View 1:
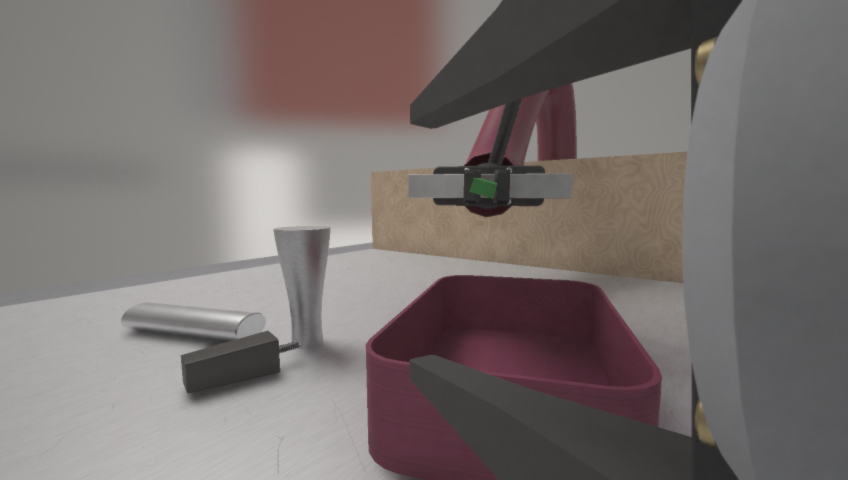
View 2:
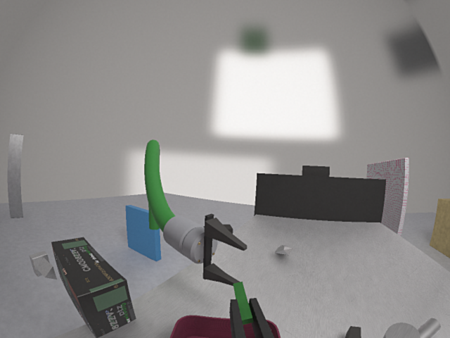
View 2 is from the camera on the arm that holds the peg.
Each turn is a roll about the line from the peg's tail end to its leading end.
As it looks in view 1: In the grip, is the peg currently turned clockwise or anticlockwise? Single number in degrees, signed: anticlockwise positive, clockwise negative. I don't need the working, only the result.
-16
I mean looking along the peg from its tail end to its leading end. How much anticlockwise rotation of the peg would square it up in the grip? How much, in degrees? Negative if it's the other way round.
-16
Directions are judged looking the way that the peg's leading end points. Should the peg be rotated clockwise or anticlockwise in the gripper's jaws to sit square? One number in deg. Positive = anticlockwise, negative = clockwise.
-16
